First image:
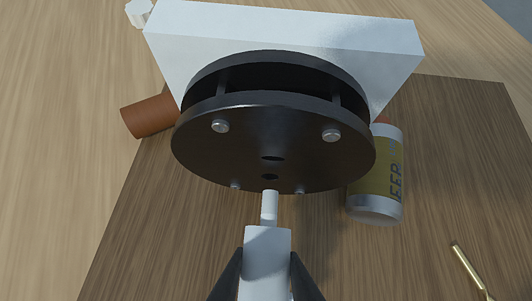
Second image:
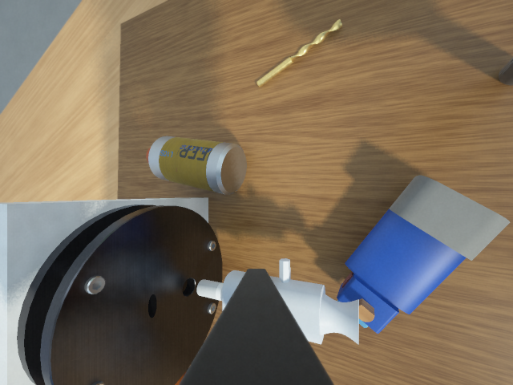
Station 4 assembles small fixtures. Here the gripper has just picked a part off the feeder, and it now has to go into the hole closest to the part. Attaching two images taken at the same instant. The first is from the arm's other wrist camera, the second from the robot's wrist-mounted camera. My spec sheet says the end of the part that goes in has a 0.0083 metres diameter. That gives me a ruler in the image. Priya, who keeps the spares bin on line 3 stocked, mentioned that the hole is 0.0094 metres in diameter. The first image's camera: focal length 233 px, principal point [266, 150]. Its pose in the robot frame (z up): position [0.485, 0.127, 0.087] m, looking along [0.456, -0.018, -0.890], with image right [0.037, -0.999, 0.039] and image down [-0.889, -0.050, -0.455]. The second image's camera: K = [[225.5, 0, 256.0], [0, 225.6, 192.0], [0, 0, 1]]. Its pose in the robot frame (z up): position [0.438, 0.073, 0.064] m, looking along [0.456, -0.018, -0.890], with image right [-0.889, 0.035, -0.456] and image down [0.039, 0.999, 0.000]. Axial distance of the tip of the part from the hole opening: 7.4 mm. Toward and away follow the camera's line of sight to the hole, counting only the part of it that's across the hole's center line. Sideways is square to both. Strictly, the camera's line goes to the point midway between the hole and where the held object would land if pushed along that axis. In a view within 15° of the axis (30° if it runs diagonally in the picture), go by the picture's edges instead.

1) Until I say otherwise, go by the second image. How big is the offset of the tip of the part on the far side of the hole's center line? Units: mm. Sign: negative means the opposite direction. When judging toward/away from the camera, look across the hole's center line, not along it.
0.9
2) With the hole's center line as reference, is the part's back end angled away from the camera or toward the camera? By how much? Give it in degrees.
Away, 2°
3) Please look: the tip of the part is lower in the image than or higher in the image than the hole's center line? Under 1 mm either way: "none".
Higher
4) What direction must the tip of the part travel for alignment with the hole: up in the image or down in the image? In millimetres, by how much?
Down, 1.4 mm
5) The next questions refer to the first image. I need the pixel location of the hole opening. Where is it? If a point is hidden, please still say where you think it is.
[270, 177]
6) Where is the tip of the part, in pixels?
[270, 191]
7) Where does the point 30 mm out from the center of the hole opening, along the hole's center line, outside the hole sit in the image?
[265, 236]
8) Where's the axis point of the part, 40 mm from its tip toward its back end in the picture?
[264, 278]
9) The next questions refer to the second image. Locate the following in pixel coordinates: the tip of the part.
[201, 287]
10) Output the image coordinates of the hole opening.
[189, 287]
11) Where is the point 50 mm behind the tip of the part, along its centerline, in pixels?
[291, 306]
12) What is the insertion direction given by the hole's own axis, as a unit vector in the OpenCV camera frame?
[-0.89, 0.00, 0.46]
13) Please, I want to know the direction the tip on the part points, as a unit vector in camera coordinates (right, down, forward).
[-0.91, 0.00, 0.42]
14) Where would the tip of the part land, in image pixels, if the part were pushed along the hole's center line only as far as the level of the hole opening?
[191, 284]
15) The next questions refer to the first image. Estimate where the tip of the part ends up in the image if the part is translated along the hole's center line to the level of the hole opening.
[271, 178]
